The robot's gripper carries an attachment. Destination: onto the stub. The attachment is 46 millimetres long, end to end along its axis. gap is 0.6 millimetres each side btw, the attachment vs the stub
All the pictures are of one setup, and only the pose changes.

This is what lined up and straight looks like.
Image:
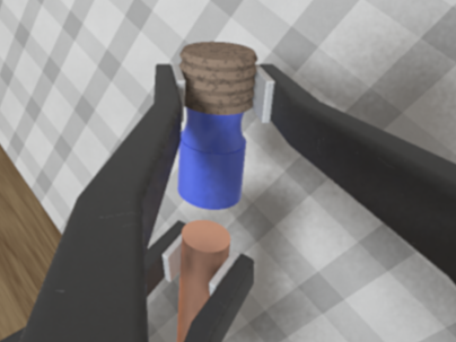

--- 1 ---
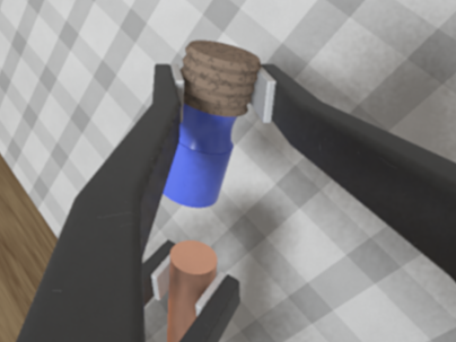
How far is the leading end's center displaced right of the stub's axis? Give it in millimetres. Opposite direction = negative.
-3

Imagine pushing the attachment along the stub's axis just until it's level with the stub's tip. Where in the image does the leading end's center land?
(183, 256)
